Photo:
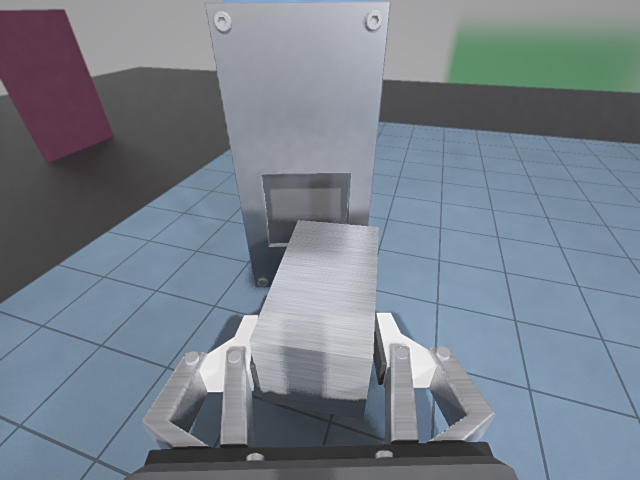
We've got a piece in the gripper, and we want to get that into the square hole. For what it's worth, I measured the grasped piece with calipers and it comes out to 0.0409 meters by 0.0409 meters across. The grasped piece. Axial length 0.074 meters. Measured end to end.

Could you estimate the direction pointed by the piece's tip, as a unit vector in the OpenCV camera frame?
[0.17, -0.59, 0.79]
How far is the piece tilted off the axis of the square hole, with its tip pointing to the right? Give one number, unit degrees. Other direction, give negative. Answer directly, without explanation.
11
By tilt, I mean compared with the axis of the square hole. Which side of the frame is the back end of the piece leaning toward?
Left
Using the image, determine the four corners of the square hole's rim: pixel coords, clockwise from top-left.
[261, 175], [349, 174], [345, 244], [270, 245]
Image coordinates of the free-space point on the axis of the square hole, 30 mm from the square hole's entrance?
[305, 249]
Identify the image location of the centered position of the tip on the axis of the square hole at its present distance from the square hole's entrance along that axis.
[306, 217]
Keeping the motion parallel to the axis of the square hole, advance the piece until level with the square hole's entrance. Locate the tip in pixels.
[336, 250]
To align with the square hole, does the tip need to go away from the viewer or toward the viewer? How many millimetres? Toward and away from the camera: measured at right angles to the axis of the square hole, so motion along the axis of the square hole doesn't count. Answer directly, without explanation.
toward, 25 mm
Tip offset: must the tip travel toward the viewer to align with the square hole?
yes
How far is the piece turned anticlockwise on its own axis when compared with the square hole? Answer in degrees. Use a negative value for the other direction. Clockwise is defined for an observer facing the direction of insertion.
0
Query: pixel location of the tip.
[336, 254]
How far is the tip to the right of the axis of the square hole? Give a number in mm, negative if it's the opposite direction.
15
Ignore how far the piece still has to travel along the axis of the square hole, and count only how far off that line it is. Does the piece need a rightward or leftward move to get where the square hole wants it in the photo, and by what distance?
Leftward, 15 mm
